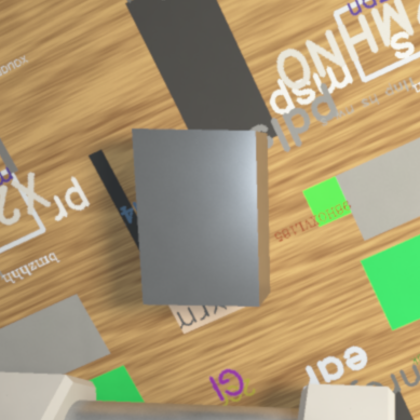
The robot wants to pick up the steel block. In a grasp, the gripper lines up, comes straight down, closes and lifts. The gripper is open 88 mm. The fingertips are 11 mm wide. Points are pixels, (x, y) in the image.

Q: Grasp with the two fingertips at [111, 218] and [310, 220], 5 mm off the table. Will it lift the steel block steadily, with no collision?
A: Yes.
